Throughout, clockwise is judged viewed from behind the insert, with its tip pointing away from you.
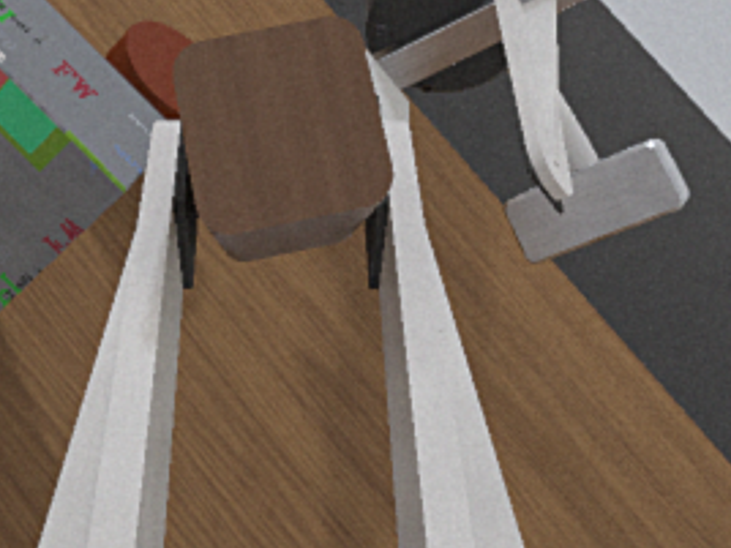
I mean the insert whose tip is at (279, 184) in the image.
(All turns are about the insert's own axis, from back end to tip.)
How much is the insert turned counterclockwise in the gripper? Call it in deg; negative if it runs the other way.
+12
